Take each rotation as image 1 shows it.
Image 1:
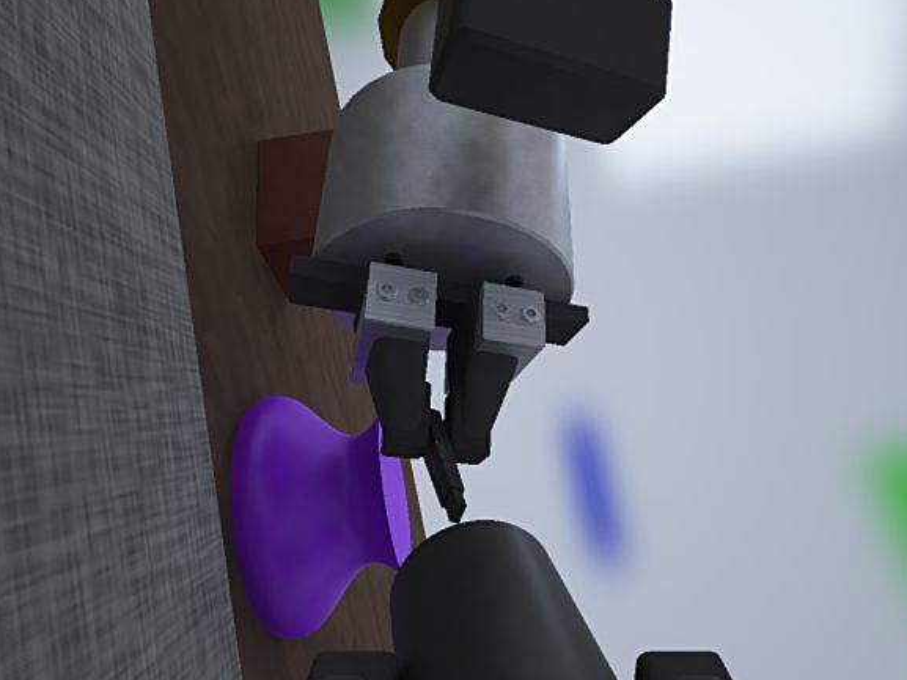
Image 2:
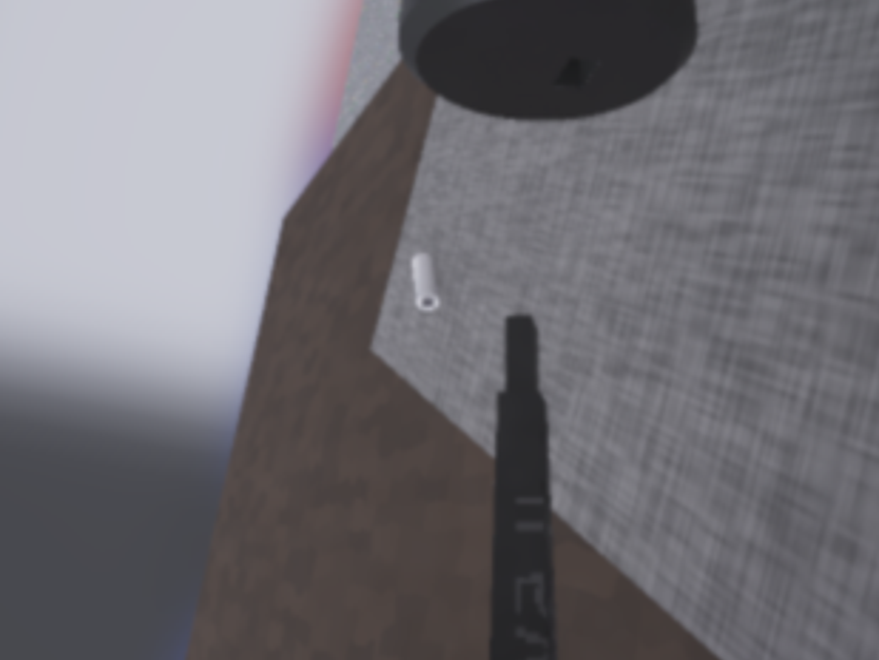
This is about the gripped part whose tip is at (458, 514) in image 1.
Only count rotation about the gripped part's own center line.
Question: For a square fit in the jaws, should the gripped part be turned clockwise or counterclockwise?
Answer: Counterclockwise
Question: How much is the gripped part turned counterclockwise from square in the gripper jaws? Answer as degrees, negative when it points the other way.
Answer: -11.6
